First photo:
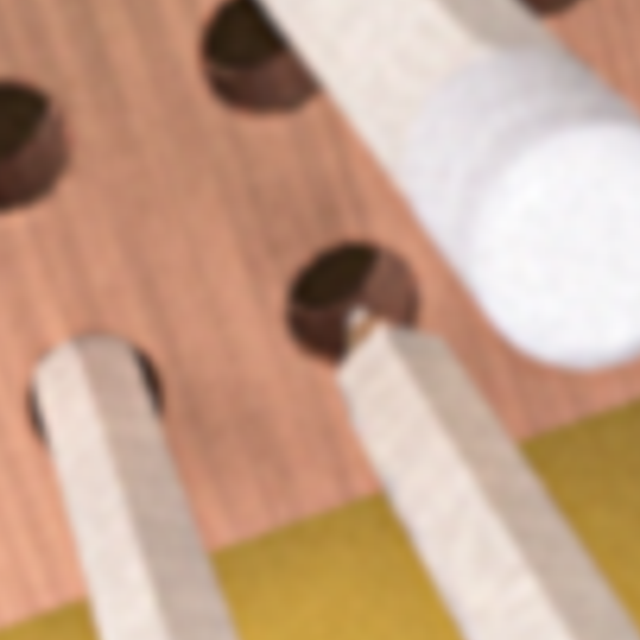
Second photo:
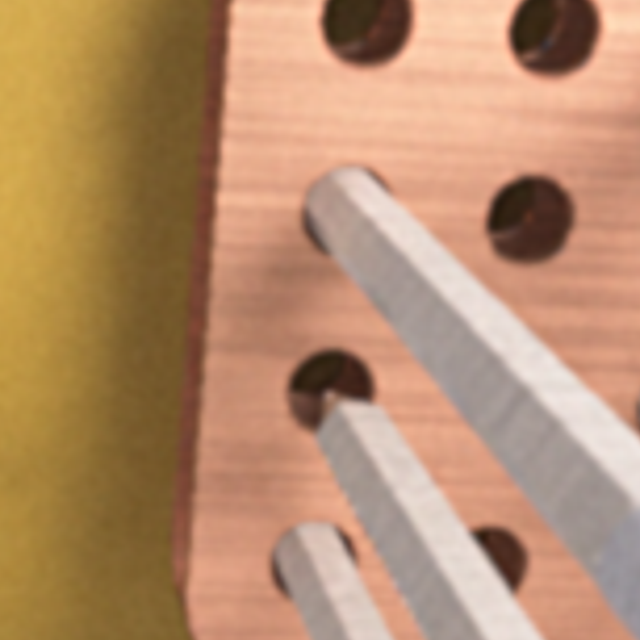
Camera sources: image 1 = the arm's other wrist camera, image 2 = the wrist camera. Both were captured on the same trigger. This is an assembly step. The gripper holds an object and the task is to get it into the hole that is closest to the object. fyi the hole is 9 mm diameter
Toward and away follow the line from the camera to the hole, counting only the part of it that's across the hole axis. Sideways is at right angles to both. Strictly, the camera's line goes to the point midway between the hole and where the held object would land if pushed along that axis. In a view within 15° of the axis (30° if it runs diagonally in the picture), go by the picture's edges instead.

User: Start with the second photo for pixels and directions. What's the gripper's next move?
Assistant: It's lined up and straight, so slide it straight in.
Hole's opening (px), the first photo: (353,307)
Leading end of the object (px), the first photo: (358,318)
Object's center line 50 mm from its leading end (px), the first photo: (518,585)
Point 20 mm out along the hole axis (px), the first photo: (407,398)
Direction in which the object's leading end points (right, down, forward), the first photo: [-0.10, -0.37, 0.92]
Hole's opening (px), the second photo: (331,393)
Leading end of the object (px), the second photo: (329,397)
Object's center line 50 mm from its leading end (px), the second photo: (437,570)
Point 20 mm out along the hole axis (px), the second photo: (368,452)
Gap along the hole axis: 1 mm
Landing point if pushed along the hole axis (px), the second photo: (327,393)
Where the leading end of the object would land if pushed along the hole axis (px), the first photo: (355,312)
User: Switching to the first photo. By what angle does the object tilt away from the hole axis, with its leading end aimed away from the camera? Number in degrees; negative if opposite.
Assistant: 0.0
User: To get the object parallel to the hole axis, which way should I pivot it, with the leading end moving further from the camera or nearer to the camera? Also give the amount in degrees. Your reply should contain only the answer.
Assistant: 0.0 degrees
